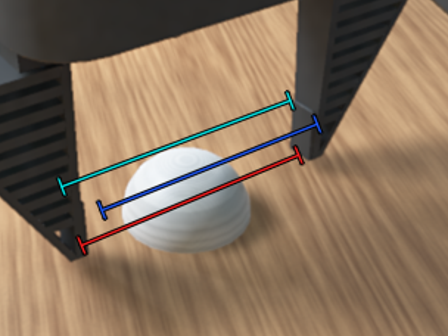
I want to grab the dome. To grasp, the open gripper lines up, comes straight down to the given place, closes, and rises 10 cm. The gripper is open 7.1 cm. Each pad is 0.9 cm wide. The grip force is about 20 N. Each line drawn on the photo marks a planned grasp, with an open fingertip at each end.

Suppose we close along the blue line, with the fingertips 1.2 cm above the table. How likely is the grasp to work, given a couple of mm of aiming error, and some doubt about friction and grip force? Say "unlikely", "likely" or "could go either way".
unlikely
